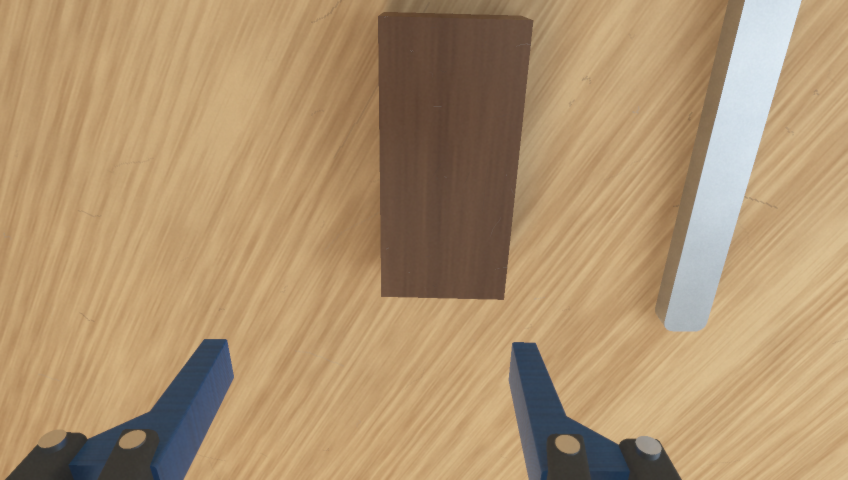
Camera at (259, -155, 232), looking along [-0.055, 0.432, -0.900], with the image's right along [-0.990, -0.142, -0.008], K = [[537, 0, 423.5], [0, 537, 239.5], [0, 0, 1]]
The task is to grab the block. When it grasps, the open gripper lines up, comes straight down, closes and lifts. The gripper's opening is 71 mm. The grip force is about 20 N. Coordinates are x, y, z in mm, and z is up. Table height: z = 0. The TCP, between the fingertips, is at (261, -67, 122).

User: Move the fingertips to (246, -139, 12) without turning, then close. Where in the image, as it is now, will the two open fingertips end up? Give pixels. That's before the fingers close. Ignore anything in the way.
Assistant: (363, 30) and (549, 31)

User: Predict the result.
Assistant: It's held firmly, and lifts cleanly.
